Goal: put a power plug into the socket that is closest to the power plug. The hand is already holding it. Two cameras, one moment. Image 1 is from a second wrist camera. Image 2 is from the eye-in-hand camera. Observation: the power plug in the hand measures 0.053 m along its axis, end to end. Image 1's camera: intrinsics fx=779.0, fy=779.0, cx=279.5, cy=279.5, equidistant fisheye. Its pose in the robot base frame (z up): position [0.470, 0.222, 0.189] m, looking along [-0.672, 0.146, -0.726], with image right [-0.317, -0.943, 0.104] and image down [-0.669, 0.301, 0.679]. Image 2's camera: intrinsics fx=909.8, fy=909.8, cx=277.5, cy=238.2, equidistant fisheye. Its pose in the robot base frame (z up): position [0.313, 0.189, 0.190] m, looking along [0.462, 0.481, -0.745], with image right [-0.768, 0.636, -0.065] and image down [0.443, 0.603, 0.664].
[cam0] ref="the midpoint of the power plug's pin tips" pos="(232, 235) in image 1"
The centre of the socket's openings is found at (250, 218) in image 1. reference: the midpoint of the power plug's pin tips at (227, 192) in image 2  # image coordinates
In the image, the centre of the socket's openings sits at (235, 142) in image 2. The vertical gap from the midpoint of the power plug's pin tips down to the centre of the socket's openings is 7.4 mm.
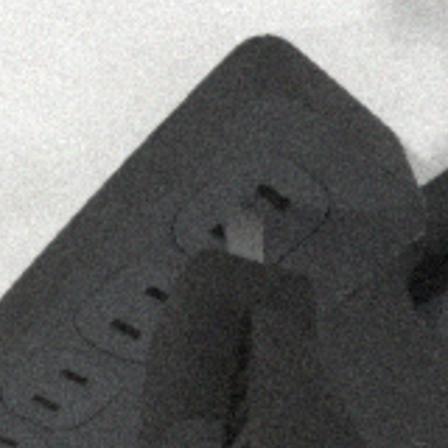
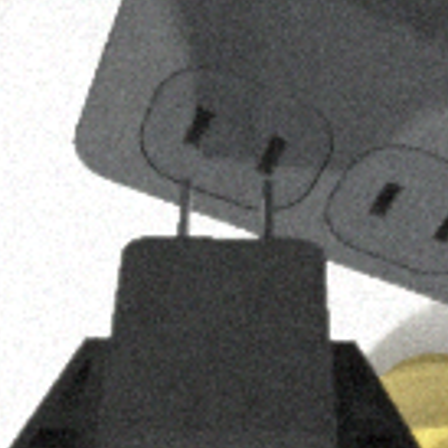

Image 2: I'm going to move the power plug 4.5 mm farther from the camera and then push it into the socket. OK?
No. That move goes the wrong way. Swing the power plug's tail end 5 deg left and 3 deg closer to the camera, pivoting on its tip. Roll it 21 deg clockwise, as seen from its tail end. Shift the power plug 4.5 mm closer to the camera. Then slide it straight in.
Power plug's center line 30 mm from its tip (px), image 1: (226, 364)
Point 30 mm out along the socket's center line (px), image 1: (264, 331)
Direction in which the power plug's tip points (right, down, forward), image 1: [-0.01, -0.72, 0.70]
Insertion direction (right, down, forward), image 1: [-0.10, -0.68, 0.73]
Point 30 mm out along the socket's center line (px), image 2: (213, 270)
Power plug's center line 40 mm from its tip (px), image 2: (219, 404)
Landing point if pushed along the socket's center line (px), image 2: (232, 164)
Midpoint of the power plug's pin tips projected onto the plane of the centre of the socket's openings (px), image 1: (230, 211)
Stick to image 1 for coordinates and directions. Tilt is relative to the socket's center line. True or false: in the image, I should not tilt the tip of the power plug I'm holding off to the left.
False
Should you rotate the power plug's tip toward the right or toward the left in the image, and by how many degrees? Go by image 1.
Toward the left, 5°
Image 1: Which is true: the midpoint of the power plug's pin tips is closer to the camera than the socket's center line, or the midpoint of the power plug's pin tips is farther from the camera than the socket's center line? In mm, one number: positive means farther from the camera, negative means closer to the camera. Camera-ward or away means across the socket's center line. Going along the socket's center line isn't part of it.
-2.4
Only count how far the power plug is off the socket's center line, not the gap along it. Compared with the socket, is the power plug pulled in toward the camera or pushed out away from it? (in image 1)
Pulled in
